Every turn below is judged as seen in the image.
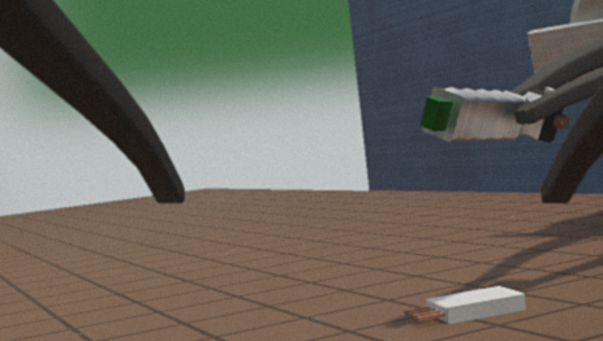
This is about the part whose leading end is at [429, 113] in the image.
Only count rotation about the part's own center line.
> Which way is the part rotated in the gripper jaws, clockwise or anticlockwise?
Clockwise

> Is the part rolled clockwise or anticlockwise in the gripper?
Clockwise
